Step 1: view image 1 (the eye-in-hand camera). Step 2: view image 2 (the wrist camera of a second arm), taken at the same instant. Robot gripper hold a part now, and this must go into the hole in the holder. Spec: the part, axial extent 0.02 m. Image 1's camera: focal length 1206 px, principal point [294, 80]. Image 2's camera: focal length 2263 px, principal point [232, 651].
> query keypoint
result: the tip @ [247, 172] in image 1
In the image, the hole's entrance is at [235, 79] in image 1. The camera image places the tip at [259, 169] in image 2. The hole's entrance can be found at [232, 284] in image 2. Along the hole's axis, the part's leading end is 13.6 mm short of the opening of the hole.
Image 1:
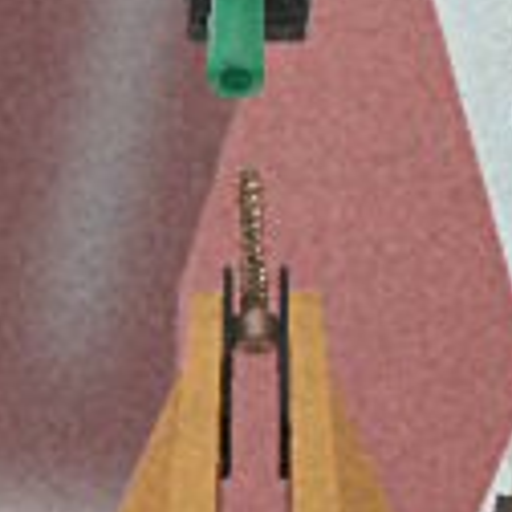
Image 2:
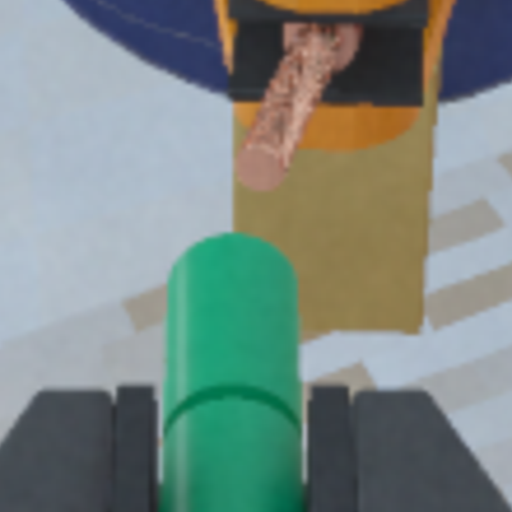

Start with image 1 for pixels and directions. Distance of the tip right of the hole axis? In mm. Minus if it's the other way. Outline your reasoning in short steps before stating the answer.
Tip at [247, 172], hole at [235, 79]
Gap along the axis ≈ 13.6 mm
Pushed straight in, it lands at [248, 89]
Its miss has a component of 13.3 px right
Scale that way ≈ 8.65 px/mm
Offset = 13.3 / 8.65 = 1.5 mm
Answer: 1.5

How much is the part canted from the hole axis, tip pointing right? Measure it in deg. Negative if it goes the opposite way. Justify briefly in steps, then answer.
Tip at [247, 172]
20 mm back along its center line: [256, 347]
If it were straight, that would be at [245, 322]
The difference has a component of 11.6 px right
At about 10.37 px/mm, that's 11.6 / 10.37 = 1.1 mm
Its tail end leans asin(1.1 / 20) = 3° that way, so its tip points left
Answer: -3

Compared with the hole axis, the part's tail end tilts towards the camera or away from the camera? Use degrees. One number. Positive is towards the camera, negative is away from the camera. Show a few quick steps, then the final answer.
If it were straight, the part would be seen about 45° from end-on
It's seen about 58° from end-on
Its tail end leans 58 - 45 = 13° away from the camera, so its tip points towards the camera
Answer: -13

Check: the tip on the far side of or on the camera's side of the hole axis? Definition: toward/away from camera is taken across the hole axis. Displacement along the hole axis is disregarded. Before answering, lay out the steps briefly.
Image 1: tip at [247, 172], hole at [235, 79]
Image 2: tip at [259, 169], hole at [232, 284]
Let g be the gap along the axis, d the offset away from image 1's camera, and s the offset to the right in image 1
s ≈ 1.5 mm
In image 1 it looks 10.0 mm out along the axis: 0.65 g + 0.76 d - 0.01 s = 10.0
In image 2 it looks 1.5 mm across the axis (right is positive): 1.0 d + 0.02 s = 1.5
Solving: g = 13.7 mm, d = 1.5 mm
Answer: Far side
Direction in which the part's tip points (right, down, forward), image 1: [-0.06, -0.81, 0.59]
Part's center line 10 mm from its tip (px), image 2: [296, 90]
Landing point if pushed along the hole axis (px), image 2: [261, 308]

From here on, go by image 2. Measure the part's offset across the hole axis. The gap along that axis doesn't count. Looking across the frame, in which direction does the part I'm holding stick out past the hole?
To the right.
